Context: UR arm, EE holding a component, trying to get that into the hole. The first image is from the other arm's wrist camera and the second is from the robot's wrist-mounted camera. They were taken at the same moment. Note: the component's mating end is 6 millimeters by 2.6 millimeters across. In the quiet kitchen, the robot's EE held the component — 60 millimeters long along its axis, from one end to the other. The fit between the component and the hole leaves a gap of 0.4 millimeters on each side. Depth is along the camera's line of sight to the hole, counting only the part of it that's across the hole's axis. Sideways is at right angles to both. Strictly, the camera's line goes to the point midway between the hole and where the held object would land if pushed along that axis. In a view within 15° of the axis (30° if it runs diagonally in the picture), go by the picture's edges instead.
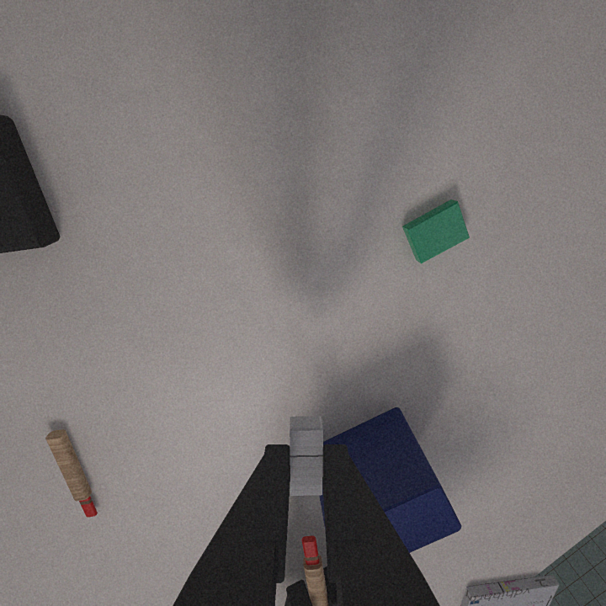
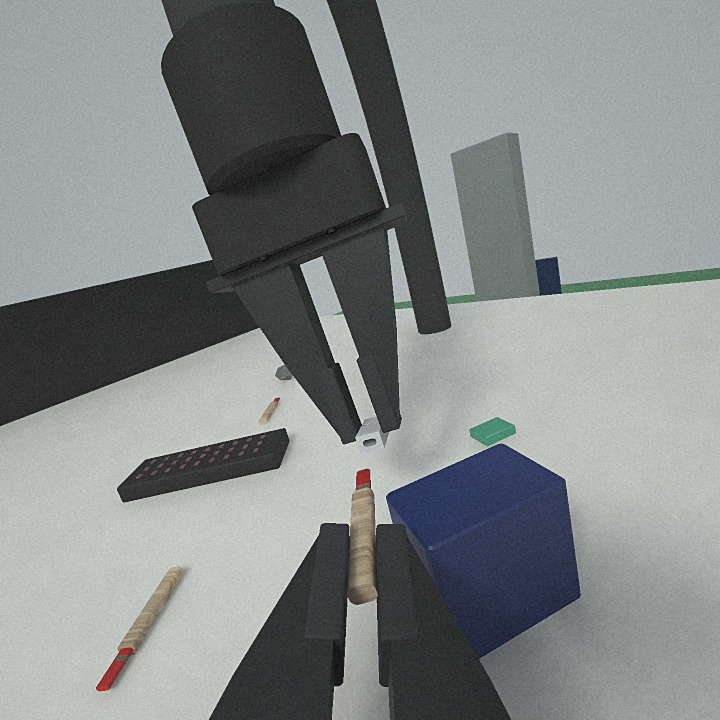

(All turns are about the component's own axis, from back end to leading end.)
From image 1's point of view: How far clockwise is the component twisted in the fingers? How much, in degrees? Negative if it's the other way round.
+20

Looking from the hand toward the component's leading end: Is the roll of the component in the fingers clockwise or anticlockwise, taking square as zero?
anticlockwise

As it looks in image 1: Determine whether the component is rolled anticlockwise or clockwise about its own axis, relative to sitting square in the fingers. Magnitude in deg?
clockwise, 20 deg

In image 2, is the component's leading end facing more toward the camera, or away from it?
away
